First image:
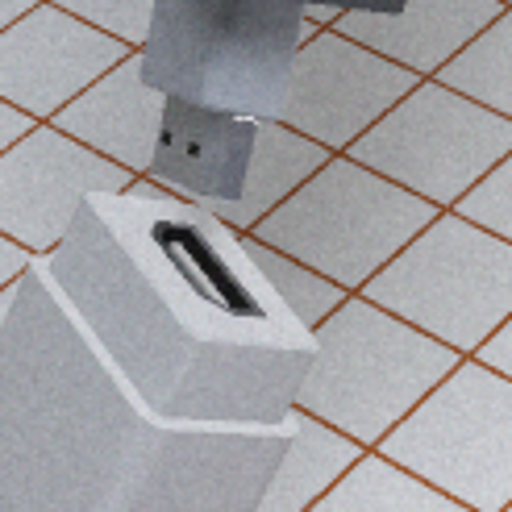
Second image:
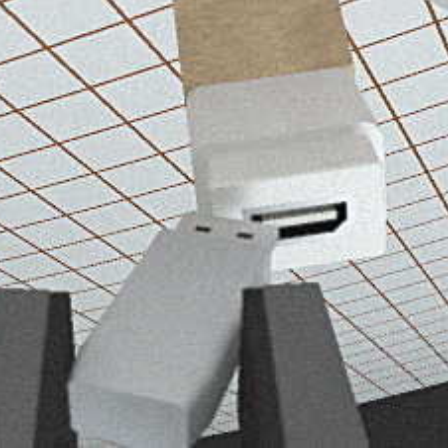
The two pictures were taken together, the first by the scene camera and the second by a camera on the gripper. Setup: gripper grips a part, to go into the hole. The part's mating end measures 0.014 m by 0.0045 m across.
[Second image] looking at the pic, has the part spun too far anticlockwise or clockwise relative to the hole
clockwise
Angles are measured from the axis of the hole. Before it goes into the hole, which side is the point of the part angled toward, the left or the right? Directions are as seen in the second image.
It's angled toward the right.
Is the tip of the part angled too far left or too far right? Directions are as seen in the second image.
Too far right
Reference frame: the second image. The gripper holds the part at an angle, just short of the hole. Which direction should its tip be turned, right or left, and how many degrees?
Left, 20 degrees
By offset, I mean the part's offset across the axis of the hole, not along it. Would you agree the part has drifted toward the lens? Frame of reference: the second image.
Yes
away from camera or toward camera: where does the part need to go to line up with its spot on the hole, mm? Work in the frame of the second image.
away from camera, 3 mm
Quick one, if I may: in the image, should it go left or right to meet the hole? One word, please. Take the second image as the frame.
right
